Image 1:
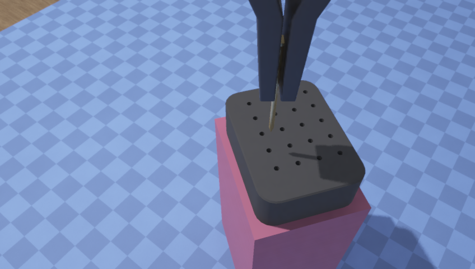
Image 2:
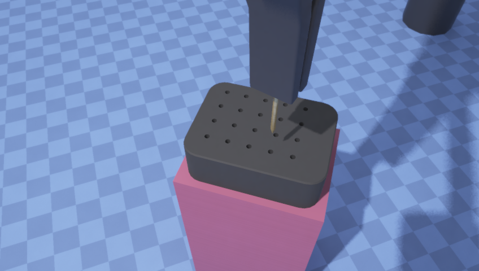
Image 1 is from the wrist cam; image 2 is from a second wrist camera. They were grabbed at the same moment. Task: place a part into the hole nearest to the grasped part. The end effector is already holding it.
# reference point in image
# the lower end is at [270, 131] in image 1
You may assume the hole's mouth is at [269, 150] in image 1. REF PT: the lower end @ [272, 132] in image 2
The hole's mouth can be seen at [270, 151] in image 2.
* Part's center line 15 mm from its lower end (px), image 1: [273, 103]
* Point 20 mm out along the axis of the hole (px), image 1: [272, 117]
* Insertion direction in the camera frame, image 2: [0.00, 0.63, 0.78]
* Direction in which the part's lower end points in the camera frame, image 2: [0.00, 0.63, 0.78]
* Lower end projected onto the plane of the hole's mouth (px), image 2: [270, 151]
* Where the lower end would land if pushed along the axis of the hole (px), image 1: [268, 150]

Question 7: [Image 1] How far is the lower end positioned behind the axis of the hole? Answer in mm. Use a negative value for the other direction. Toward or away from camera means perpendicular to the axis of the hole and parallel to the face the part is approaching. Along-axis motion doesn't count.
0.1

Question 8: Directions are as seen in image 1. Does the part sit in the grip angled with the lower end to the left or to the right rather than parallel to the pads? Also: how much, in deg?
0°
